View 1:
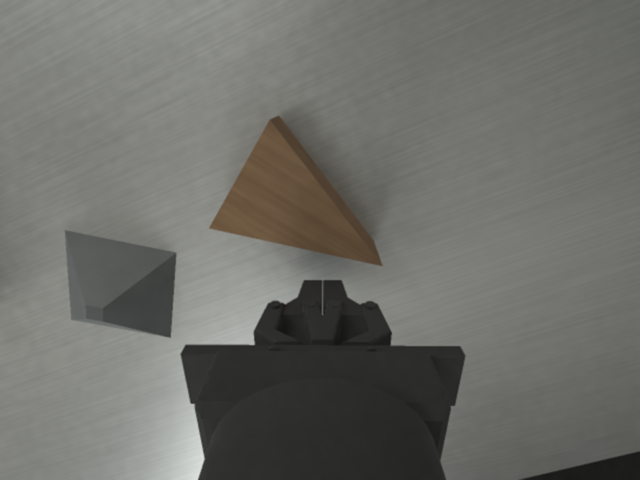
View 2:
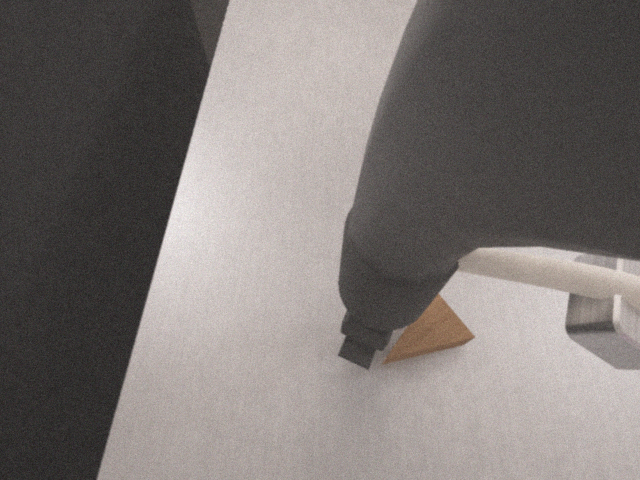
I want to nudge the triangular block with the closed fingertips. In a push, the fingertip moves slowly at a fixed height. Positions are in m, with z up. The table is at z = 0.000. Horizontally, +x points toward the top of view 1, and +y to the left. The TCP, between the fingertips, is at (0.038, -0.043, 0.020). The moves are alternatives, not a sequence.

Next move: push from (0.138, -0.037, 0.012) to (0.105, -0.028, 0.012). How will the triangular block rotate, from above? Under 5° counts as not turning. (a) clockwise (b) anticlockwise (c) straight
b

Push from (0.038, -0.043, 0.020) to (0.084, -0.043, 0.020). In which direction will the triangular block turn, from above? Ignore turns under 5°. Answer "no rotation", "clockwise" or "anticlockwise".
anticlockwise

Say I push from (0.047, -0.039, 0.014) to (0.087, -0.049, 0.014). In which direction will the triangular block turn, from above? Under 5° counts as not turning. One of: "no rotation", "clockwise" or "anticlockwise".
anticlockwise

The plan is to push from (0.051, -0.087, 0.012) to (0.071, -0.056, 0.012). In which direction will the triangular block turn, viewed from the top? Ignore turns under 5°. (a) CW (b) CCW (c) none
c

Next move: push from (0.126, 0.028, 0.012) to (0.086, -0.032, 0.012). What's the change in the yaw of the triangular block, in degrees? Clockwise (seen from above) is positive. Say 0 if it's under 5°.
0
